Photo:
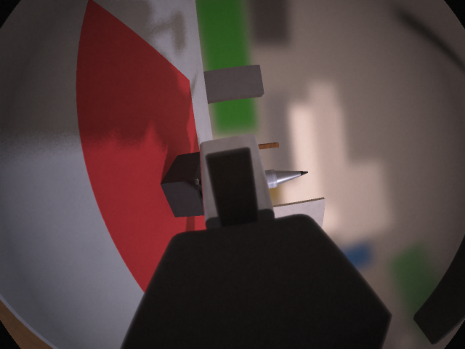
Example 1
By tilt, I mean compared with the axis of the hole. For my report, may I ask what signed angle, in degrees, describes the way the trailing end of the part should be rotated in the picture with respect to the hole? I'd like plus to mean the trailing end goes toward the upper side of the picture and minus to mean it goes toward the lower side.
-3°

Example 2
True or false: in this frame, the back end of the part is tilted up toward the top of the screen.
True
